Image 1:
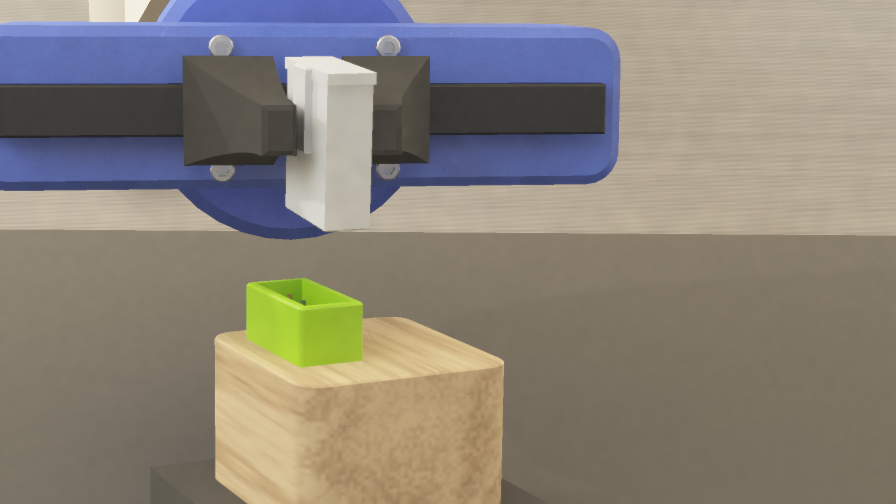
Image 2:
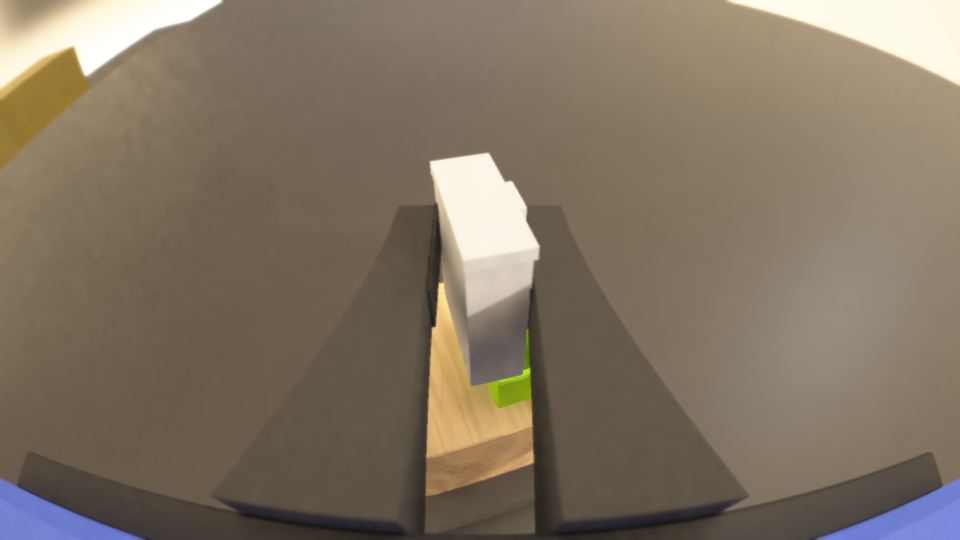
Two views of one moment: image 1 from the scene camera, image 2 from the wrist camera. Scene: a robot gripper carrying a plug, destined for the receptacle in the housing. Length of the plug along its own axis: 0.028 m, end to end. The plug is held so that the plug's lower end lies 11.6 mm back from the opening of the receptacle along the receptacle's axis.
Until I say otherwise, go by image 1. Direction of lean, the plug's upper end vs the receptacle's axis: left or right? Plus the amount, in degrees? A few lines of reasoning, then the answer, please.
Bottom at [326, 218]
20 mm back along its center line: [328, 109]
If it were straight, that would be at [327, 108]
The difference has a component of 1.7 px right
At about 5.59 px/mm, that's 1.7 / 5.59 = 0.3 mm
Its upper end leans asin(0.3 / 20) = 1° that way, so its bottom points left
Answer: right, 1 degree
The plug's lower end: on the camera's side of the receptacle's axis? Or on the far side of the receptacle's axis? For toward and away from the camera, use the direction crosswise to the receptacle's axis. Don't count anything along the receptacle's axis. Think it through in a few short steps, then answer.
Image 1: bottom at [326, 218], receptacle at [303, 292]
Image 2: bottom at [480, 332], receptacle at [505, 327]
Let g be the gap along the axis, d the offset away from image 1's camera, and s the offset to the right in image 1
s ≈ 4.1 mm
In image 1 it looks 13.4 mm out along the axis: 0.98 g + 0.2 d = 13.4
In image 2 it looks -1.2 mm out along the axis: 0.58 g - 0.81 d + 0.01 s = -1.2
Solving: g = 11.7 mm, d = 9.9 mm
Answer: far side
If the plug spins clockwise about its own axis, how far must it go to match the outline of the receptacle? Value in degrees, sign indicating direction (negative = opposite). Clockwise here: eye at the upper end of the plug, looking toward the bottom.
-5
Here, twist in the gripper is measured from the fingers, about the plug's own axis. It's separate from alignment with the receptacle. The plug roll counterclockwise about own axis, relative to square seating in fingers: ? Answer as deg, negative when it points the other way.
14
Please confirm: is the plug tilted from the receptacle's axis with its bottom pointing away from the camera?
yes
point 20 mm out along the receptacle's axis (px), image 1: [303, 180]
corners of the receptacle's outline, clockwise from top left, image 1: [256, 283], [301, 279], [352, 301], [304, 305]
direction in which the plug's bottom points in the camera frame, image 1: [-0.04, 0.97, 0.23]
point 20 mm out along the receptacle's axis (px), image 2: [509, 259]
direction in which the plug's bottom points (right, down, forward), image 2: [0.01, 0.72, 0.69]
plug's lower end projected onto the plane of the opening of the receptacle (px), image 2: [481, 366]
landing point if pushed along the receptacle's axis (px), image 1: [326, 281]
